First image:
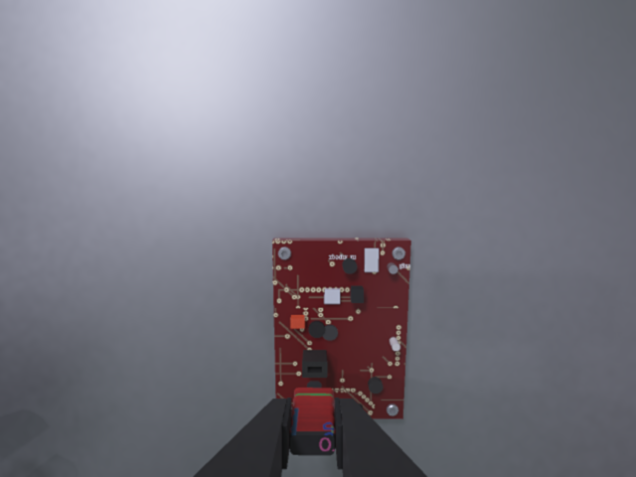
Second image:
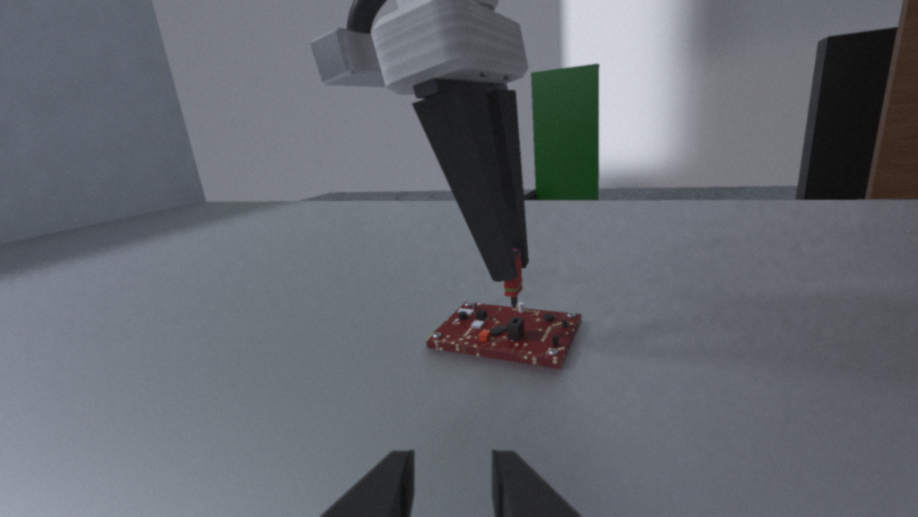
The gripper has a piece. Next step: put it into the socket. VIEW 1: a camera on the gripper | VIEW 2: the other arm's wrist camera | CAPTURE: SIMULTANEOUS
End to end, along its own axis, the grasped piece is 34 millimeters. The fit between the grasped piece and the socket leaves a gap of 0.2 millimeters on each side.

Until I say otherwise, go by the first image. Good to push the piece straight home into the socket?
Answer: Yes. It's lined up and straight, so slide it straight in.

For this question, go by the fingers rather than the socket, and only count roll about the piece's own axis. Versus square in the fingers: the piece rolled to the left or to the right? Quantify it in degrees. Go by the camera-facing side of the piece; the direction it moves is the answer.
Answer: 0°
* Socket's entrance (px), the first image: (314, 369)
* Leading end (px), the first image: (314, 382)
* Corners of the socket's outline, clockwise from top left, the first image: (307, 366), (321, 366), (321, 372), (307, 372)
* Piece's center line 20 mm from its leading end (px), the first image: (313, 414)
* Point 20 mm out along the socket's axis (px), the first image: (314, 398)
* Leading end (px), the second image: (514, 306)
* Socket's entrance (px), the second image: (515, 321)
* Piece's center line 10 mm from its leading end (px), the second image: (513, 291)
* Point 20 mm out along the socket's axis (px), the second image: (513, 290)
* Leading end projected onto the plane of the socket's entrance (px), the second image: (515, 321)
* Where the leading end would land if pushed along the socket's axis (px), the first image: (314, 369)
